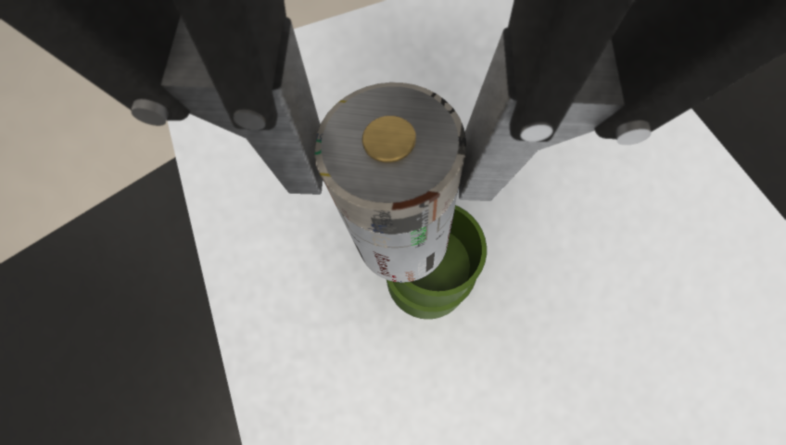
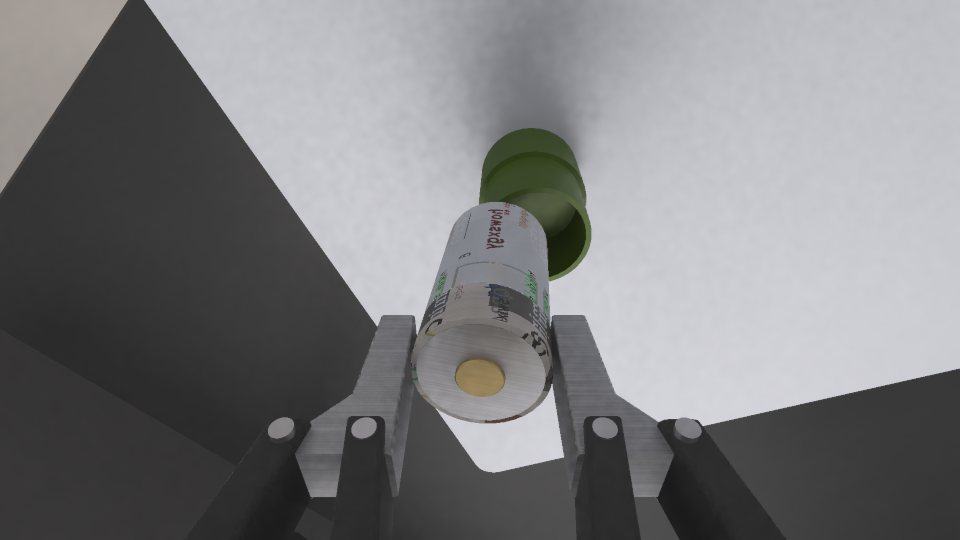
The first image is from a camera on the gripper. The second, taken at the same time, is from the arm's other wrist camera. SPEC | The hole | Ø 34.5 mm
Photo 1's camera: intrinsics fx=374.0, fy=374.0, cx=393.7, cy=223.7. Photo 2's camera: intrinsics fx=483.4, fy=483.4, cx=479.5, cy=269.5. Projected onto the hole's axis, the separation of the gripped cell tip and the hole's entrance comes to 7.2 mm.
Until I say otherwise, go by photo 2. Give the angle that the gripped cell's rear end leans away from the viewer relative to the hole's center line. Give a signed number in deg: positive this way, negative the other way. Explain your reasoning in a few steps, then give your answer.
If it were straight, the gripped cell would be seen about 31° from end-on
It's seen about 29° from end-on
Its rear end leans 31 - 29 = 2° toward the viewer, so its tip points away from the viewer
So: -2
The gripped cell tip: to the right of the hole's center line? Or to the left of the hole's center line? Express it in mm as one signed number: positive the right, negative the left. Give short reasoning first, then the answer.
Tip at (497, 246), hole at (535, 238)
Gap along the axis ≈ 7.2 mm
Pushed straight in, it lands at (497, 236)
Its miss has a component of 37.8 px to the left
Scale that way ≈ 2.88 px/mm
Offset = 37.8 / 2.88 = 13.1 mm
So: -13.1
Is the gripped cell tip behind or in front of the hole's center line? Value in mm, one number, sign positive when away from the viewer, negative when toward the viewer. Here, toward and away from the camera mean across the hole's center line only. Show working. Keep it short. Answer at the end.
Photo 2: tip at (497, 246), hole at (535, 238)
Photo 1: tip at (402, 238), hole at (436, 246)
Let g be the gap along the axis, d the offset away from photo 2's camera, and s the offset to the right in photo 2
s ≈ -13.1 mm
In photo 2 it looks 1.4 mm out along the axis: 0.5 g + 0.86 d + 0.07 s = 1.4
In photo 1 it looks -0.9 mm out along the axis: 0.31 g - 0.89 d + 0.34 s = -0.9
Solving: g = 7.2 mm, d = -1.5 mm
So: -1.5
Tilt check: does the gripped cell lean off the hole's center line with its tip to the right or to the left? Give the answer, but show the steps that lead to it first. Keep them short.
Tip at (497, 246)
50 mm back along its center line: (484, 344)
If it were straight, that would be at (494, 349)
The difference has a component of 9.9 px to the left
At about 4.01 px/mm, that's 9.9 / 4.01 = 2.5 mm
Its rear end leans asin(2.5 / 50) = 3° that way, so its tip points to the right
So: right
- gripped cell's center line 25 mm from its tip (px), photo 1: (398, 209)
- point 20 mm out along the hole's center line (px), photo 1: (442, 228)
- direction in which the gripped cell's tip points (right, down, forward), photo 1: [0.07, 0.38, 0.92]
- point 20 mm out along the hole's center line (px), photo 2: (539, 270)
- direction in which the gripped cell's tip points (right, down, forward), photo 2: [0.10, -0.53, 0.85]
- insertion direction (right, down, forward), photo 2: [0.04, -0.55, 0.83]
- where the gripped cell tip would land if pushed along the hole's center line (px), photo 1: (402, 244)
